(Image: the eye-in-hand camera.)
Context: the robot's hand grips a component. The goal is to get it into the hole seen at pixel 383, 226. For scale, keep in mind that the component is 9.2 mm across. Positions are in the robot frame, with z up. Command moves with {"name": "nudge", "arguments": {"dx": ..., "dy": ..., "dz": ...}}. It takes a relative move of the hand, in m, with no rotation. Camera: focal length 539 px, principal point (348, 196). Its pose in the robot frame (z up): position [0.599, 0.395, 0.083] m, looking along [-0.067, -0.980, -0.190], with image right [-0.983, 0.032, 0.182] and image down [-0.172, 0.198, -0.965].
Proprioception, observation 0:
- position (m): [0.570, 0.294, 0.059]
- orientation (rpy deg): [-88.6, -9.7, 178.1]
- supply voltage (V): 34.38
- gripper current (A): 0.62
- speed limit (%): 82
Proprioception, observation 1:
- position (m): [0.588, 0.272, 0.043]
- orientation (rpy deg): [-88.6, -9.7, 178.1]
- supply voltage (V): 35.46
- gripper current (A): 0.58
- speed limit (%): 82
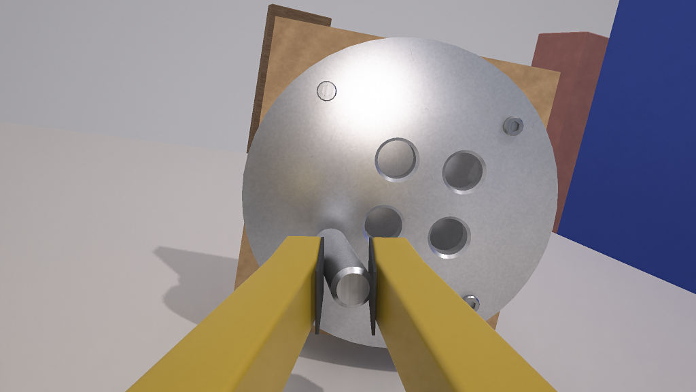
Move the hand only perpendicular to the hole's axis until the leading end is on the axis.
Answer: {"name": "nudge", "arguments": {"dx": -0.015, "dy": 0.000, "dz": 0.006}}
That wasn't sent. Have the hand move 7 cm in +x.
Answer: {"name": "nudge", "arguments": {"dx": 0.070, "dy": 0.000, "dz": 0.000}}
